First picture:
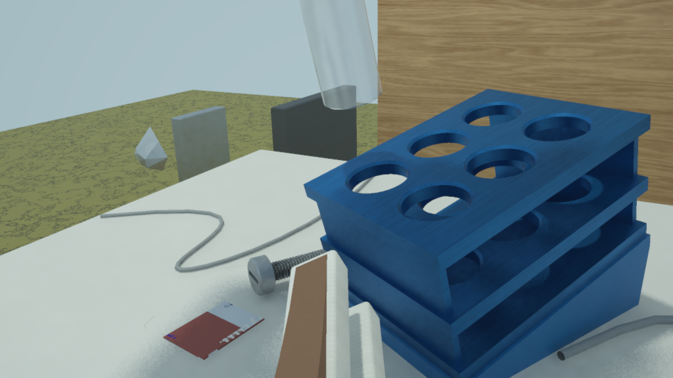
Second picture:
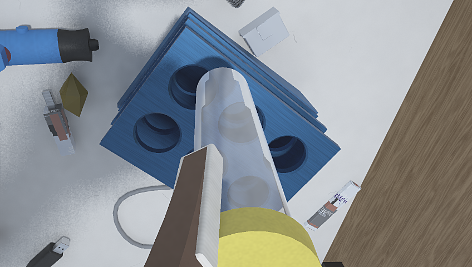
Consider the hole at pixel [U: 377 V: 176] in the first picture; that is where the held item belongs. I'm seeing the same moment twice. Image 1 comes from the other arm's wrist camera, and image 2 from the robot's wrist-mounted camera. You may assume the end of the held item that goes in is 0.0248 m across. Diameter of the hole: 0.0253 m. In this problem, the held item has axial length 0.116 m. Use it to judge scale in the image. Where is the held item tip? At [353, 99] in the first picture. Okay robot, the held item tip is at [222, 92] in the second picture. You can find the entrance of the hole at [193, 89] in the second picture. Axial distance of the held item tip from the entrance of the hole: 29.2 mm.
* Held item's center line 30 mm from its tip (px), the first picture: [337, 26]
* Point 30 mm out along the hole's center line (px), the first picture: [362, 108]
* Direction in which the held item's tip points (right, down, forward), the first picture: [0.22, 0.86, 0.45]
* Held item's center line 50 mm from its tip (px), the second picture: [229, 140]
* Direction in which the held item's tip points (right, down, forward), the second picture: [-0.08, -0.44, 0.90]
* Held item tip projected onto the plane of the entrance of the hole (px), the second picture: [220, 74]
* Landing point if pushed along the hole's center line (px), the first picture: [367, 160]

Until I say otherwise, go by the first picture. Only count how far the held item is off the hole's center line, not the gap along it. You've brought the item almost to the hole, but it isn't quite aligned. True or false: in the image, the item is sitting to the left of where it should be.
True

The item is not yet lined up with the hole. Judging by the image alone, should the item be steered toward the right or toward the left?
Toward the right

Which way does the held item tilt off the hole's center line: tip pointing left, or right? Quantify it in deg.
Left, 1°

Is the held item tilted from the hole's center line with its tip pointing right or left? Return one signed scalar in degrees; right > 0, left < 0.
-1

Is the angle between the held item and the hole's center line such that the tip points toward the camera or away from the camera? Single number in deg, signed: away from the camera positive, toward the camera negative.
0

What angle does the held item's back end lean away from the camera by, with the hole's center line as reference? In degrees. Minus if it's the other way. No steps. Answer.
0

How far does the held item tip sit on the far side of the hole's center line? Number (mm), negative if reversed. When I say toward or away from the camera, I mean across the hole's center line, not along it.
16

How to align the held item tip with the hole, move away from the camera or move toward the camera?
Toward
